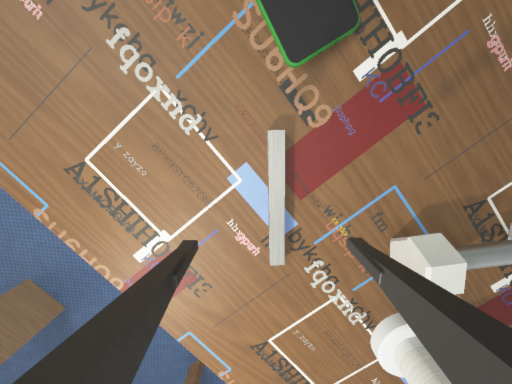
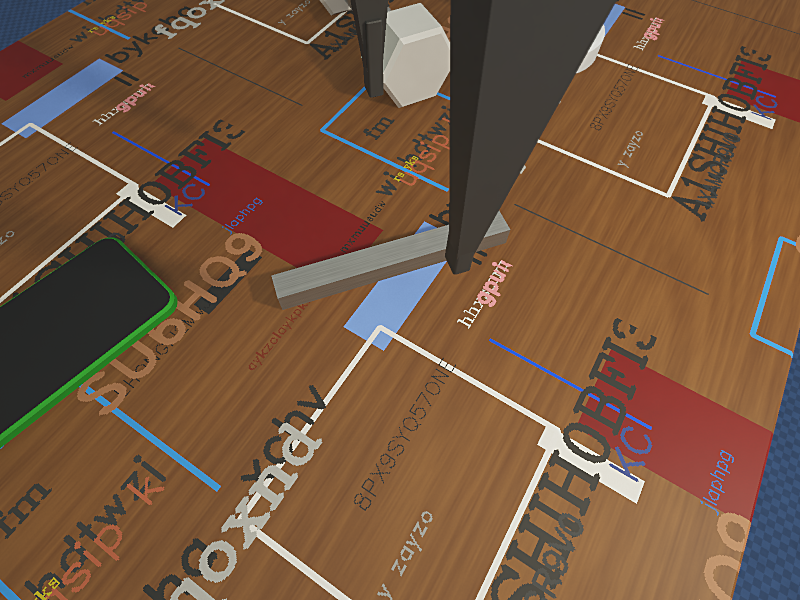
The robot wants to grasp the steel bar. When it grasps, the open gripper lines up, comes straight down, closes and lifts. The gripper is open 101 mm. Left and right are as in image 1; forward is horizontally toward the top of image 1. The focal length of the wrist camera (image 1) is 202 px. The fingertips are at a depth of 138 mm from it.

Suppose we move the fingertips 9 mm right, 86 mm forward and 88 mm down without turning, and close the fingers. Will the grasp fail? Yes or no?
Yes
